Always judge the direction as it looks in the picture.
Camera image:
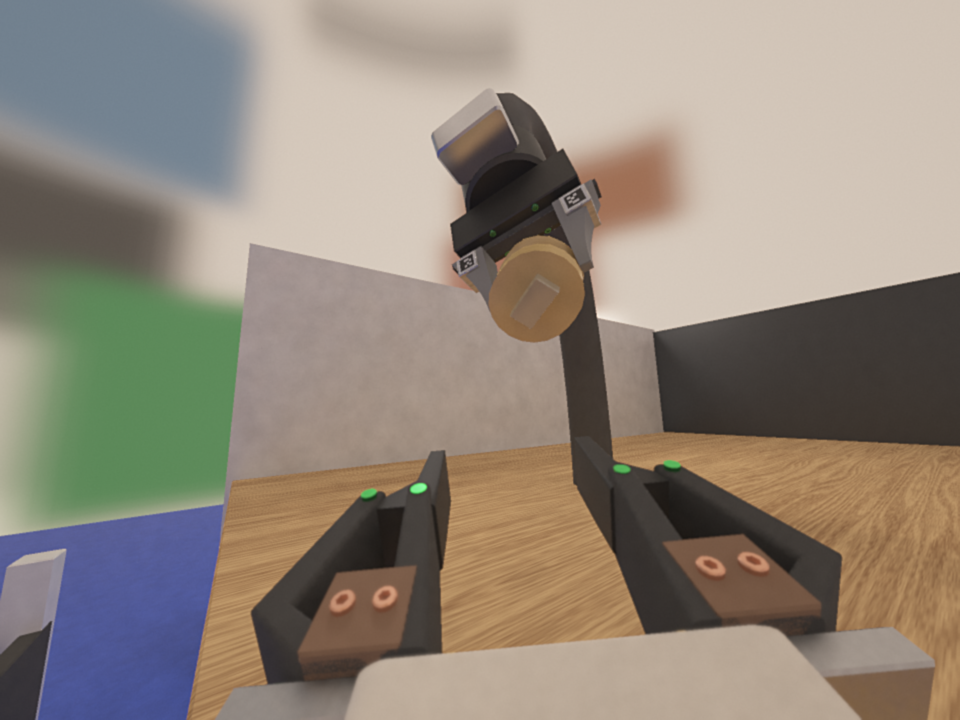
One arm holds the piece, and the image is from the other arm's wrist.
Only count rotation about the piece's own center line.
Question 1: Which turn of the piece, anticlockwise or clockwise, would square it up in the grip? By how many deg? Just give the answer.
Clockwise, 29 degrees

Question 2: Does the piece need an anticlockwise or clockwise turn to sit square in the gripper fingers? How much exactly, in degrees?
Clockwise, 29 degrees
